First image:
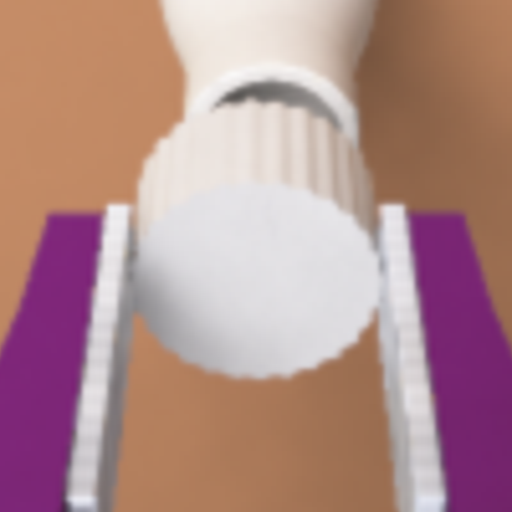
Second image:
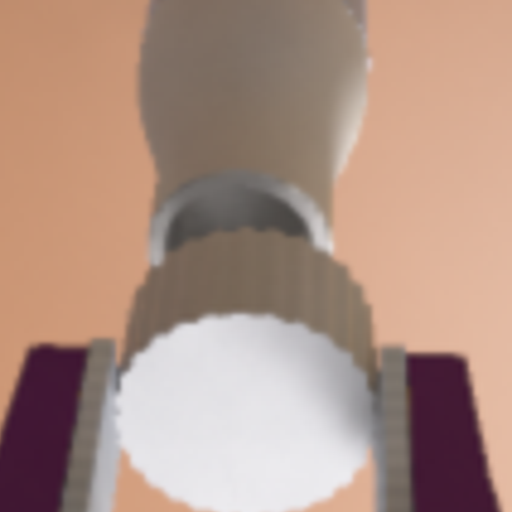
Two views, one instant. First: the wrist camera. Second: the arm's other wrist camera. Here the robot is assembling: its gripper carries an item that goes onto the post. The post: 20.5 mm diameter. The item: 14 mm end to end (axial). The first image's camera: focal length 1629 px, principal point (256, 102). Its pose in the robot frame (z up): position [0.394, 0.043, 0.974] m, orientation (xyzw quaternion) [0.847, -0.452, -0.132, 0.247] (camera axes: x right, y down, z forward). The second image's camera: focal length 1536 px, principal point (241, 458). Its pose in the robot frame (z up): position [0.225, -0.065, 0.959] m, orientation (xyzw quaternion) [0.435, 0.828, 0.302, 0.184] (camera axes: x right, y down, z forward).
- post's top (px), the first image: (271, 141)
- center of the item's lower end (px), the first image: (256, 199)
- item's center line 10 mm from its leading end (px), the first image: (255, 256)
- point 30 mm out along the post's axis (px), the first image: (273, 308)
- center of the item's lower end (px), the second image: (250, 332)
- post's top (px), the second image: (239, 253)
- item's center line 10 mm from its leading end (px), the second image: (247, 392)
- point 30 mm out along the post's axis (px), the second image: (225, 429)
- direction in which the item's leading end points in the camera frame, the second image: [0.04, -0.66, 0.75]
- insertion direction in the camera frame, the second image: [0.04, -0.66, 0.75]
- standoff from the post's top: 13.0 mm
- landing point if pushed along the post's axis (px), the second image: (255, 262)
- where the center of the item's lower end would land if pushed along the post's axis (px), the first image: (256, 133)

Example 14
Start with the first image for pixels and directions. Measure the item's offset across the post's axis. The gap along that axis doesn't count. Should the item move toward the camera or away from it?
away

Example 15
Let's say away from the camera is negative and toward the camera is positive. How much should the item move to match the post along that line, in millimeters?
-1.2 mm

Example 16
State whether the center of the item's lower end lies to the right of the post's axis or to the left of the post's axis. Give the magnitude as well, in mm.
1.8 mm left

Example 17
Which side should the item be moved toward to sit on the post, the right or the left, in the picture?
right

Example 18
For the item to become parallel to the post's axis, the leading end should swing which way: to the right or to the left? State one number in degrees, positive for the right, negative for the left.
0

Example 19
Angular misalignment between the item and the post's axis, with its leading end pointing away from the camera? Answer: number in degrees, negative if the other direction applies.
0
